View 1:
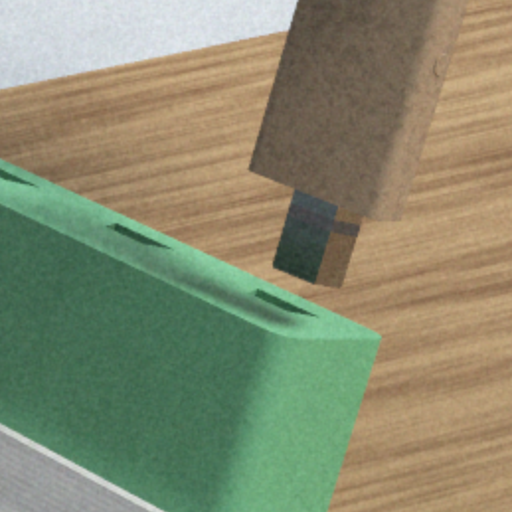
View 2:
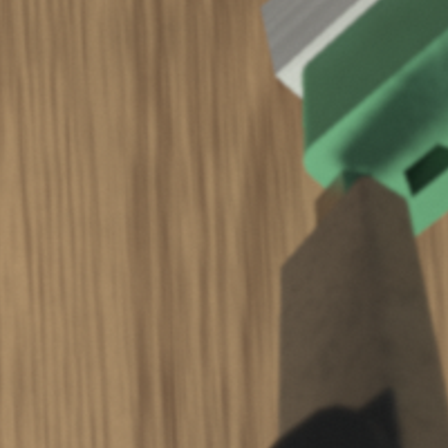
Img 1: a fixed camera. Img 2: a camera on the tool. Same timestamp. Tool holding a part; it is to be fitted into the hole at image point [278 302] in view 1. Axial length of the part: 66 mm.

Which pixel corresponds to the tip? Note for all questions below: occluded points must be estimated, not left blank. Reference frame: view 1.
(300, 275)
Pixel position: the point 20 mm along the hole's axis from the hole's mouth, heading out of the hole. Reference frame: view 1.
(318, 168)
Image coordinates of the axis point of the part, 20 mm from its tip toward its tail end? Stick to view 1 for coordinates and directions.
(342, 134)
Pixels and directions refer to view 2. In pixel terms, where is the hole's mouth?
(430, 166)
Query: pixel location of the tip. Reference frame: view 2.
(339, 190)
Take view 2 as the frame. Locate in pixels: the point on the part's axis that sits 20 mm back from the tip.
(346, 279)
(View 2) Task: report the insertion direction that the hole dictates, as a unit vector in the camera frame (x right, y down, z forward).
[0.00, -0.40, 0.92]
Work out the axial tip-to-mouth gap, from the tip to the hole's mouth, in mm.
7 mm
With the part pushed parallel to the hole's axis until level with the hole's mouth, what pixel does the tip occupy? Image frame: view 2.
(336, 164)
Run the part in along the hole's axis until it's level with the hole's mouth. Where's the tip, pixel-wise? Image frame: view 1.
(284, 327)
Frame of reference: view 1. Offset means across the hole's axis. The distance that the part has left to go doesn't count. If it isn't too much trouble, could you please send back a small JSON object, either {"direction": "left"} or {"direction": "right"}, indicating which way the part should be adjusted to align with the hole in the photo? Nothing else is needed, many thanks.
{"direction": "left"}
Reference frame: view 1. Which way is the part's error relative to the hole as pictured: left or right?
Right
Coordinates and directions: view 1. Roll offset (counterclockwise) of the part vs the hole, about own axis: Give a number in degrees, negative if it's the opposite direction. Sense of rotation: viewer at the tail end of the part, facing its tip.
9
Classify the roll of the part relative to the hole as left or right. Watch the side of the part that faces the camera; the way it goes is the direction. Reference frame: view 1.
Right
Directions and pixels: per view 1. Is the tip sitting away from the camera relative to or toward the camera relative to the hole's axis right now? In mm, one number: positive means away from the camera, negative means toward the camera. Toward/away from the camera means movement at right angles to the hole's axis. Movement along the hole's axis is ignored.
-15
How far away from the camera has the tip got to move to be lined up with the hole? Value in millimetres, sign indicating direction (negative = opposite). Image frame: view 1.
15
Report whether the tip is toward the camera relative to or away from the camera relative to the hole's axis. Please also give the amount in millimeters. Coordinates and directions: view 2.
Toward, 3 mm
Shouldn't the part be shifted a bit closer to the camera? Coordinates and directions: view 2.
No
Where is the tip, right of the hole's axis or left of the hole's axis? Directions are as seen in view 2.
Left
